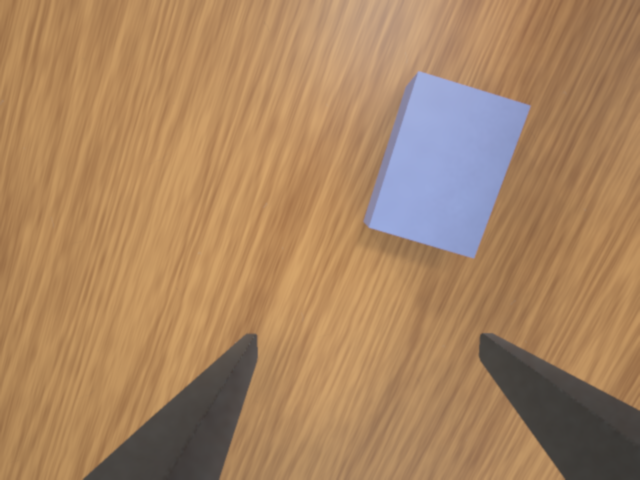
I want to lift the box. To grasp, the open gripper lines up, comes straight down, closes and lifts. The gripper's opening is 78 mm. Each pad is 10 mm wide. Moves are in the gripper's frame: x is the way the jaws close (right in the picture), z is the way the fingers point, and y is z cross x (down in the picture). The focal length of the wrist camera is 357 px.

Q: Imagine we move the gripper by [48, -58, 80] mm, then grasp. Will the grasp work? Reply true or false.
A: true
